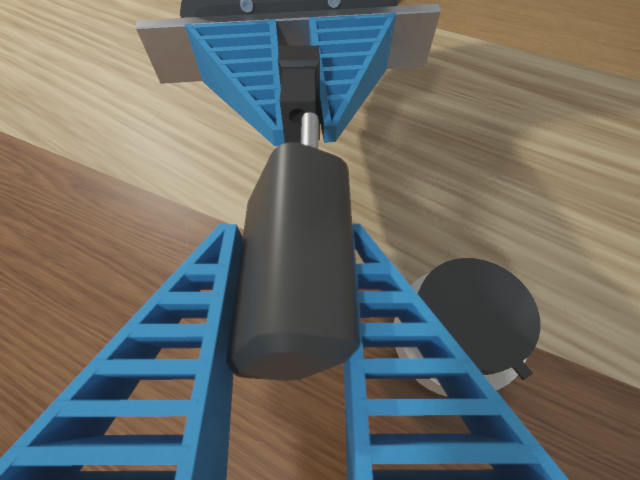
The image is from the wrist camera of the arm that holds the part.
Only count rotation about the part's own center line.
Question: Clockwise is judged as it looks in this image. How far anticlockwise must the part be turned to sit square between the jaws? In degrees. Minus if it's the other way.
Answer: 26

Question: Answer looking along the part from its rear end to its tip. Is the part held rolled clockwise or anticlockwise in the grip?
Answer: Clockwise

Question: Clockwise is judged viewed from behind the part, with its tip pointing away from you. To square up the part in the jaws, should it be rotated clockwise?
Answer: No
